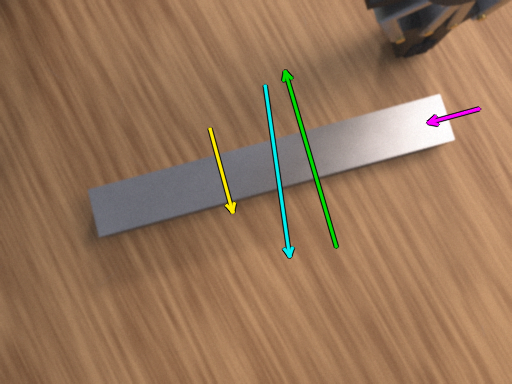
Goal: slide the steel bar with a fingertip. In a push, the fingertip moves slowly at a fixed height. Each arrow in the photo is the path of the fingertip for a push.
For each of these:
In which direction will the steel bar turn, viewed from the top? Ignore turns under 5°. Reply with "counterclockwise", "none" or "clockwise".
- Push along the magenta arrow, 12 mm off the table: none
